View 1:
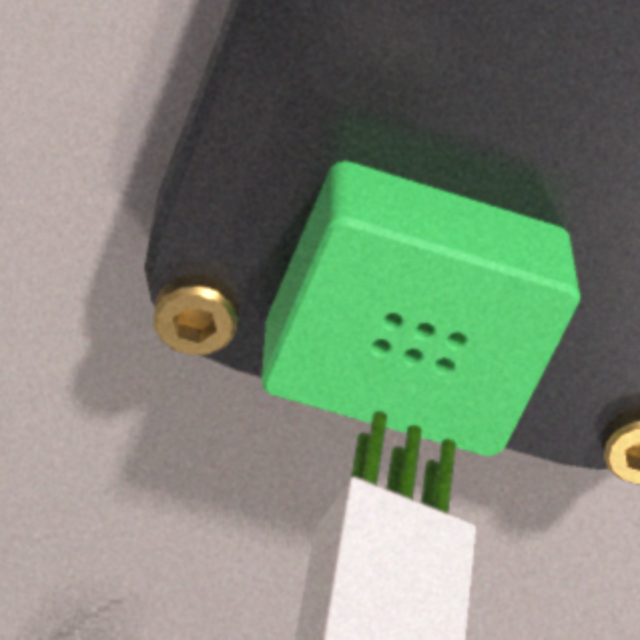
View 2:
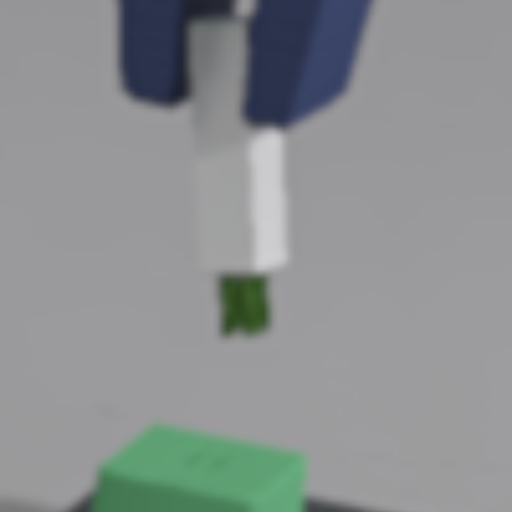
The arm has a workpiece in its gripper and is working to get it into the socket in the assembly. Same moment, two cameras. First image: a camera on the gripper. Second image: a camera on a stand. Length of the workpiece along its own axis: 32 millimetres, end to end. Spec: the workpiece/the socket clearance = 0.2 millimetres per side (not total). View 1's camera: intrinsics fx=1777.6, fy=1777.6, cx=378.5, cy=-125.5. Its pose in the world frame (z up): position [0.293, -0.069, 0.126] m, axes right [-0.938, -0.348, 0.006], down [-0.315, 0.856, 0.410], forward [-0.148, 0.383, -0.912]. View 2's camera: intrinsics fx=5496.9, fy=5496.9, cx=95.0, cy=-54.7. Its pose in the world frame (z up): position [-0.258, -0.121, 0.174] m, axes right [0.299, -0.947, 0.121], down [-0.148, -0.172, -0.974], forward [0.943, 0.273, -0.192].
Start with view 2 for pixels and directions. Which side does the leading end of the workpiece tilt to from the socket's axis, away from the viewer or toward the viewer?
toward
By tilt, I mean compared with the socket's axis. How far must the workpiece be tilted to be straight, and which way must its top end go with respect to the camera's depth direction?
7 degrees, top end toward the camera
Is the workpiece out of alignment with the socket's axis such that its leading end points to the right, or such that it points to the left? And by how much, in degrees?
10° right
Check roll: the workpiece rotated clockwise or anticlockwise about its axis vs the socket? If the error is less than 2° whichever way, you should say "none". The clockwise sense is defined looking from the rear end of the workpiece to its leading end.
clockwise
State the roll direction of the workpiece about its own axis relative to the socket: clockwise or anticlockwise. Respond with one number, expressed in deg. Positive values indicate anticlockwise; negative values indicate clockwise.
-4
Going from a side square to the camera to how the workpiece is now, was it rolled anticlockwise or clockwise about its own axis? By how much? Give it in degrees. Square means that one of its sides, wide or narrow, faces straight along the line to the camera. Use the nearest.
Hard to tell from this view: probably between 41° clockwise and 2° clockwise. I'd look again from closer, or from another side.
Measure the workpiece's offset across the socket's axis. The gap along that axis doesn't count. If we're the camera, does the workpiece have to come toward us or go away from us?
toward us
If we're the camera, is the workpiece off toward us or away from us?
away from us
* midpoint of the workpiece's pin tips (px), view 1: (406, 440)
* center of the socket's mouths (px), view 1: (418, 344)
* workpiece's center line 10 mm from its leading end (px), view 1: (388, 570)
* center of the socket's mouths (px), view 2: (204, 459)
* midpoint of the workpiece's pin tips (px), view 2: (246, 334)
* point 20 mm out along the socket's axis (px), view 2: (229, 268)
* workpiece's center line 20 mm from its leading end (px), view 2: (237, 136)
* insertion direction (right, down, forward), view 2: [-0.12, 0.97, 0.19]
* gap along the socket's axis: 13.1 mm
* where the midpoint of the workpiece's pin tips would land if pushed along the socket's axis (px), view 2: (229, 459)
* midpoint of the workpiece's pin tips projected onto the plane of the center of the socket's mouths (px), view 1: (403, 316)
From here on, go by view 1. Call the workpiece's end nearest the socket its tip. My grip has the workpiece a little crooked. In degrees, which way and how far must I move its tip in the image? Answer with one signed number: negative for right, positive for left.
8°
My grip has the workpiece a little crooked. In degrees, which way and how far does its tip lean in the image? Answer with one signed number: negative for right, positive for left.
-8°
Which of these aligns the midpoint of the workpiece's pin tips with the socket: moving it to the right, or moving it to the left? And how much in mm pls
1.1 mm right
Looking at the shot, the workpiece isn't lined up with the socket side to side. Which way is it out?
Left
